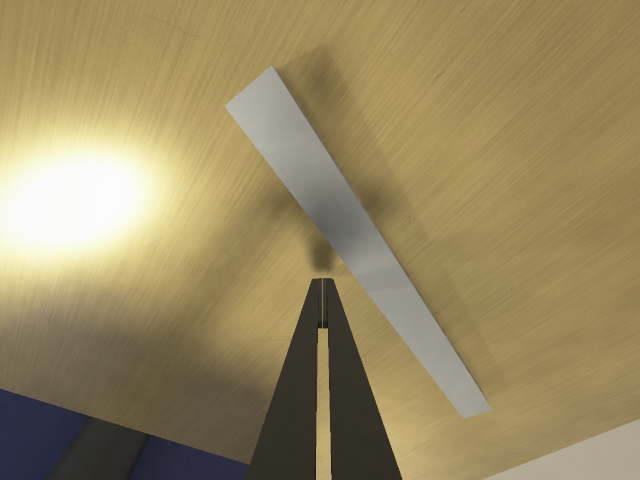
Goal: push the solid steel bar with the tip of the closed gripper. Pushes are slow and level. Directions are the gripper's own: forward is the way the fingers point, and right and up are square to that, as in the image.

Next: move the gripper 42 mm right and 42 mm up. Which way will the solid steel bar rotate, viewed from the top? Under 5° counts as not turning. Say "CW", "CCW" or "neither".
CW
